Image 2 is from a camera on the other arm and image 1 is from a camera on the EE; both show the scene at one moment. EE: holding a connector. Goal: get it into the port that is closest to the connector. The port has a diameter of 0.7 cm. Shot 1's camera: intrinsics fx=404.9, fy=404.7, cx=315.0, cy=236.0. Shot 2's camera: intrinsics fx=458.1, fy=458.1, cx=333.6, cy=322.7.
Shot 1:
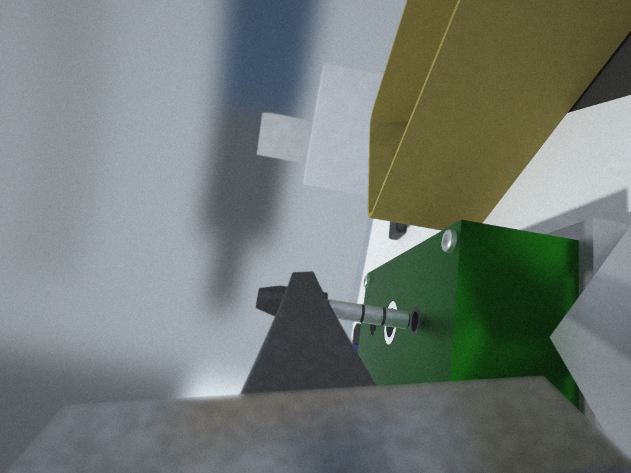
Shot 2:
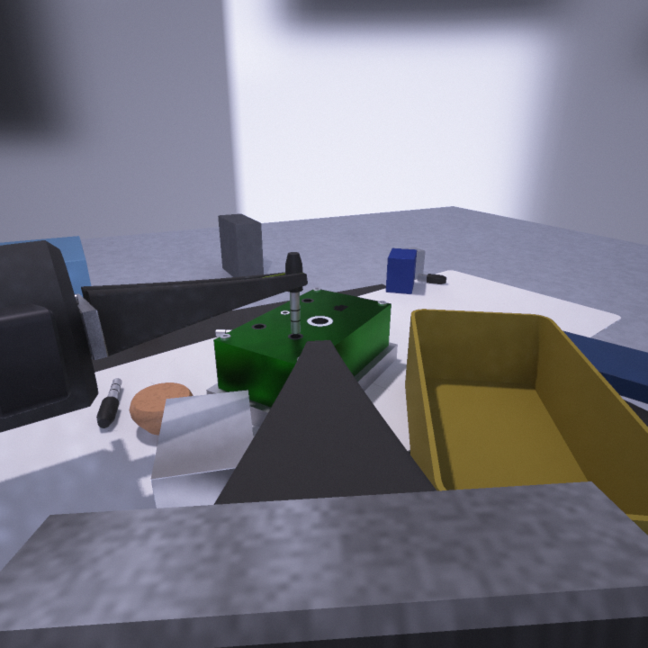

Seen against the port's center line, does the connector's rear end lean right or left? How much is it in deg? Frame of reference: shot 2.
0°
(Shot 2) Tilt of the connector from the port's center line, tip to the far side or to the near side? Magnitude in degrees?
Near side, 1°
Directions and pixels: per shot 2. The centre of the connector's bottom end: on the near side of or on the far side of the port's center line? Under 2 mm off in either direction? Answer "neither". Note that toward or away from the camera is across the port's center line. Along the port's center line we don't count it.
neither
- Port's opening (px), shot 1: (414, 321)
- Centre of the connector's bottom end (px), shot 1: (408, 320)
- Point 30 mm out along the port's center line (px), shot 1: (331, 308)
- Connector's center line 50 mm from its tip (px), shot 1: (268, 299)
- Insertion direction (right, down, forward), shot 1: [0.98, 0.17, 0.06]
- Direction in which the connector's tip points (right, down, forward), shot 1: [0.99, 0.16, 0.06]
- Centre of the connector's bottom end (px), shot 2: (295, 333)
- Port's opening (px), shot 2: (295, 336)
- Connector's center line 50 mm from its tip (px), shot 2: (293, 259)
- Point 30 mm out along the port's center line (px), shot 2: (294, 293)
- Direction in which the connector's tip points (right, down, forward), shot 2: [-0.01, 0.92, 0.38]
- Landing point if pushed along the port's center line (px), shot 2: (295, 336)
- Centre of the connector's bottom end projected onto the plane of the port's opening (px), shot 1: (414, 321)
